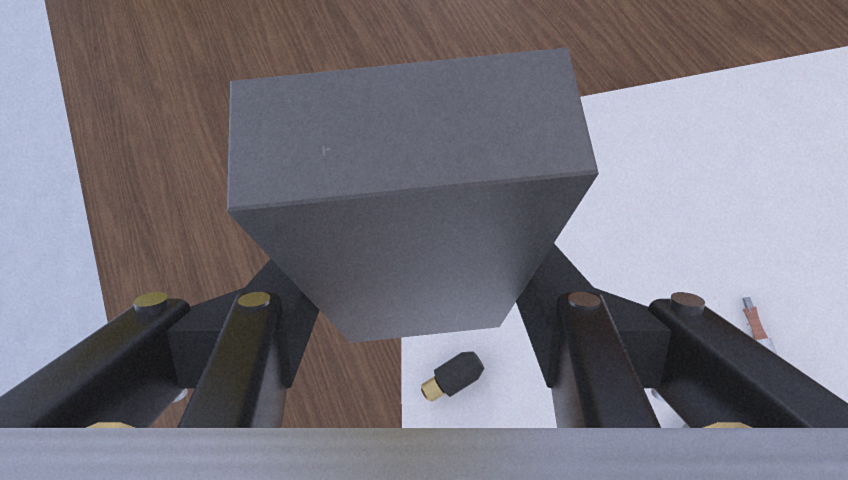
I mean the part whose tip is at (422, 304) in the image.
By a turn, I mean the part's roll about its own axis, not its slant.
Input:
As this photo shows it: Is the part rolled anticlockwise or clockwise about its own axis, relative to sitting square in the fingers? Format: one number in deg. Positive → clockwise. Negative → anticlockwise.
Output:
-6

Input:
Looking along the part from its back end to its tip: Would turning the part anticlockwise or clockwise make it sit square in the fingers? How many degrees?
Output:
6 degrees clockwise

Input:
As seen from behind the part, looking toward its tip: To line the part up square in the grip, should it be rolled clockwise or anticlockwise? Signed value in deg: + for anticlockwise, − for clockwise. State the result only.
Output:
-6
